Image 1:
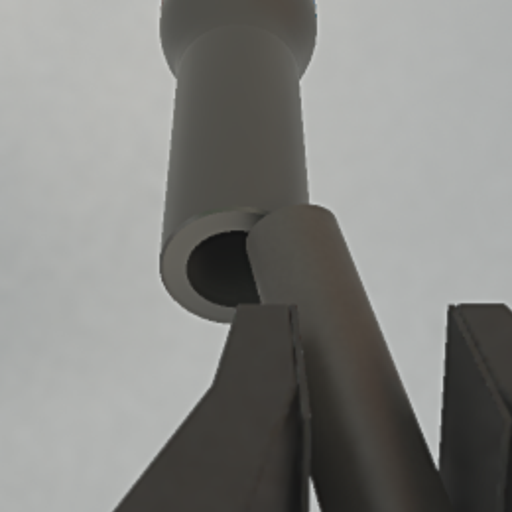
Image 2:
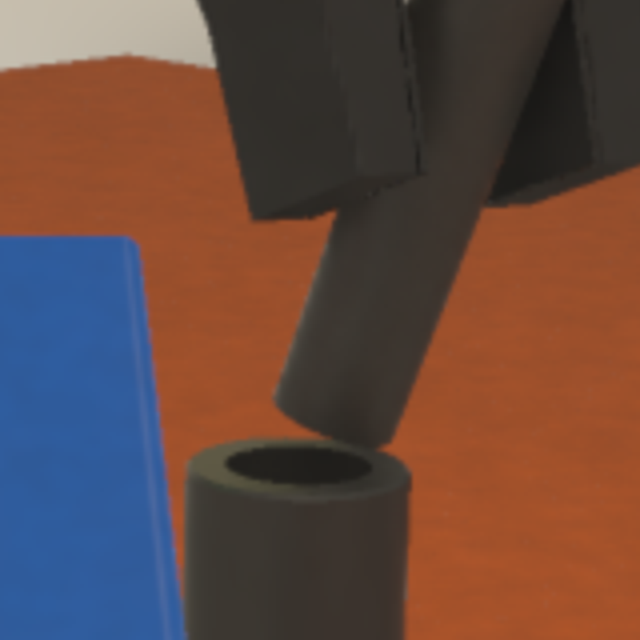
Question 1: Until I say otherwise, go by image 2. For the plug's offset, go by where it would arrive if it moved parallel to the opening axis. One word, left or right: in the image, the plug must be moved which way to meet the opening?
left
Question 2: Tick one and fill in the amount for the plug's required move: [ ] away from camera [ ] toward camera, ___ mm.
Toward camera, 8.7 mm
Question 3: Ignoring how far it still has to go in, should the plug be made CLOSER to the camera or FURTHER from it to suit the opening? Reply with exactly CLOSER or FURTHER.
CLOSER
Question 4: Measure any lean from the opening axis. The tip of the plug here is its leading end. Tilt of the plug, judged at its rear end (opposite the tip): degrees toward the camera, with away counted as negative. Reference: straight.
5°
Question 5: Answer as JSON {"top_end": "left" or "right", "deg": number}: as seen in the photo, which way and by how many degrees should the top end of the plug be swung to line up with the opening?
{"top_end": "left", "deg": 17}
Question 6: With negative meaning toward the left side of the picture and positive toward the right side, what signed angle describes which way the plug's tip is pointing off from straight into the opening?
-17°
